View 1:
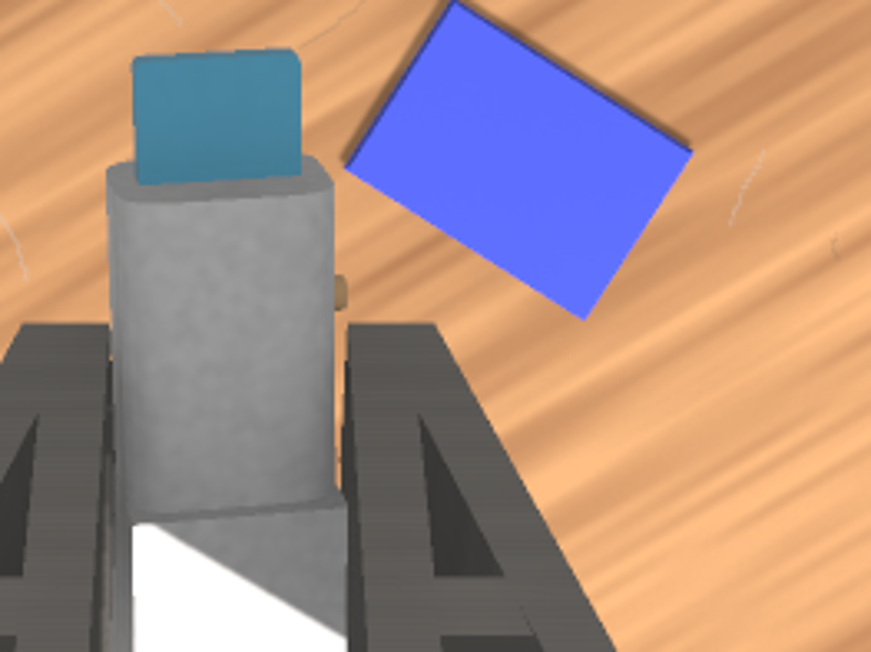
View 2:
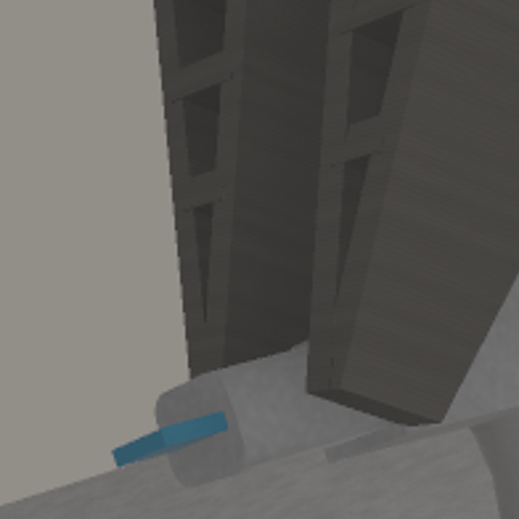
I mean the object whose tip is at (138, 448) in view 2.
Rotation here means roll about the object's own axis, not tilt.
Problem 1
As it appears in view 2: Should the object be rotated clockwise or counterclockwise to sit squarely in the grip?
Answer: clockwise
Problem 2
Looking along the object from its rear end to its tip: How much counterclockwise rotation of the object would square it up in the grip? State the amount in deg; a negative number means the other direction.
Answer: 9
